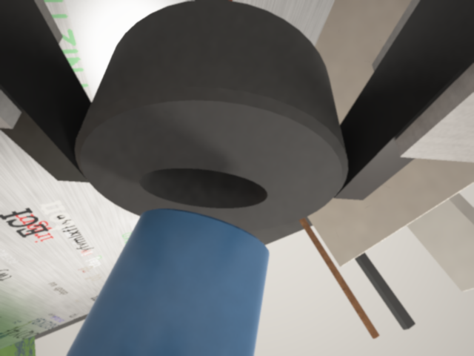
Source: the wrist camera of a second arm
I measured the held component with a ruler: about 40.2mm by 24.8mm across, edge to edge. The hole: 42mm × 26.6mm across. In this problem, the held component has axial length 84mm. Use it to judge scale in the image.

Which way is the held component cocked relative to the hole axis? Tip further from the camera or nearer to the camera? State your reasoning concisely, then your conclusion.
If it were straight, the held component would be seen about 72° from end-on
It's seen about 65° from end-on
Its rear end leans 72 - 65 = 7° nearer to the camera, so its tip points further from the camera
Answer: further

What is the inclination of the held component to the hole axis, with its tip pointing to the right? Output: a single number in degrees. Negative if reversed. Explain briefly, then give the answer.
Tip at (205, 234)
20 mm back along its center line: (183, 303)
If it were straight, that would be at (199, 307)
The difference has a component of 16.6 px to the left
At about 3.88 px/mm, that's 16.6 / 3.88 = 4.3 mm
Its rear end leans asin(4.3 / 20) = 12° that way, so its tip points to the right
Answer: 12

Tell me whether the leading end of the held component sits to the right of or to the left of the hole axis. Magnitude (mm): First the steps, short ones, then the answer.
Tip at (205, 234), hole at (205, 191)
Gap along the axis ≈ 14.4 mm
Pushed straight in, it lands at (209, 191)
Its miss has a component of 4.1 px to the right
Scale that way ≈ 3.05 px/mm
Offset = 4.1 / 3.05 = 1.3 mm
Answer: right, 1.3 mm

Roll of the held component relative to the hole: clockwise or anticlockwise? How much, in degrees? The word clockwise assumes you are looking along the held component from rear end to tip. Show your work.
Across its tip, its midline runs from (146, 216) to (264, 251)
Matched to the hole, that would run from (146, 215) to (263, 253)
So it's rolled about 3° anticlockwise
Answer: anticlockwise, 3°
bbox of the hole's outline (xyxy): [139, 168, 267, 208]
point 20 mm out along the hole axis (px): (199, 252)
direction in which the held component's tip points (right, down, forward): [0.22, -0.75, 0.63]
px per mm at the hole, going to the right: 3.1
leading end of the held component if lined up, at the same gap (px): (201, 233)
